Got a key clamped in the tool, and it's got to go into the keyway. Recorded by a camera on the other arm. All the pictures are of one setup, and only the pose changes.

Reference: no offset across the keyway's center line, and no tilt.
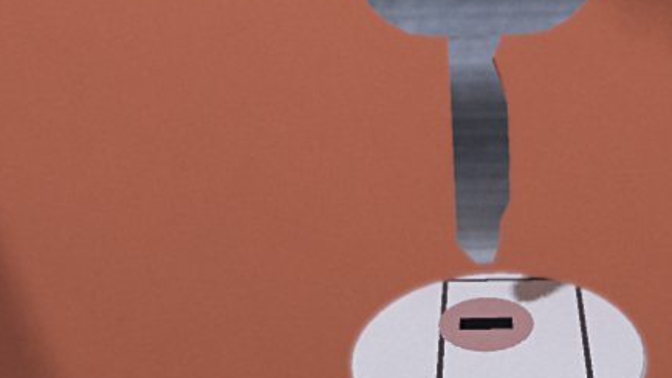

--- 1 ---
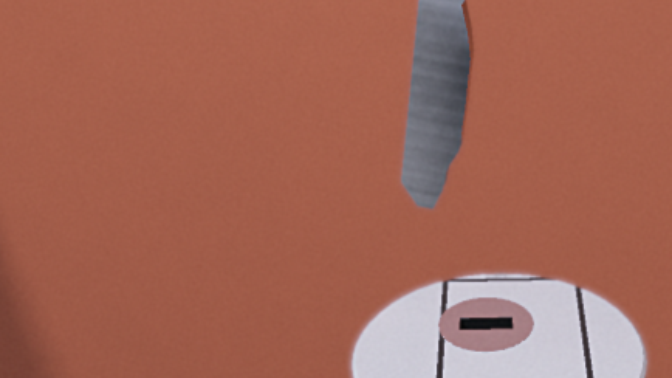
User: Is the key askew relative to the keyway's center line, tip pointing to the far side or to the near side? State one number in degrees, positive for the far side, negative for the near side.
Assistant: 4
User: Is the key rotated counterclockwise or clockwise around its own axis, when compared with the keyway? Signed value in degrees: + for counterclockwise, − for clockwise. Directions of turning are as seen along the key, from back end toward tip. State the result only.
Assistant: -9
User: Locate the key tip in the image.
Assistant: (427, 202)

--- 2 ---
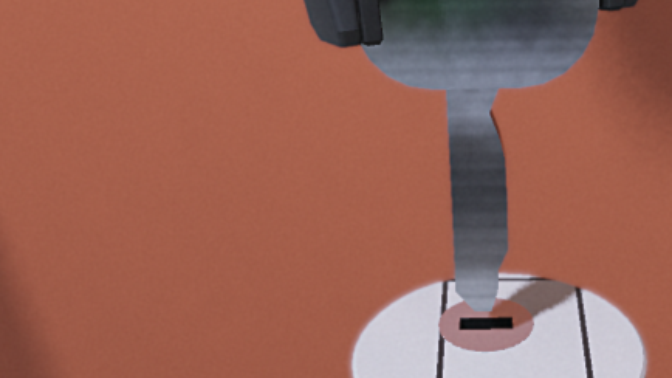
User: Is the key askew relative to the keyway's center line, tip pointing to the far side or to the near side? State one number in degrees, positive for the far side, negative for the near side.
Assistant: -2
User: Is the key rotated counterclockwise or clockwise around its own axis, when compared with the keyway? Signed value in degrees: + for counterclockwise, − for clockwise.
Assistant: -1
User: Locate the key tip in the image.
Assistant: (483, 306)
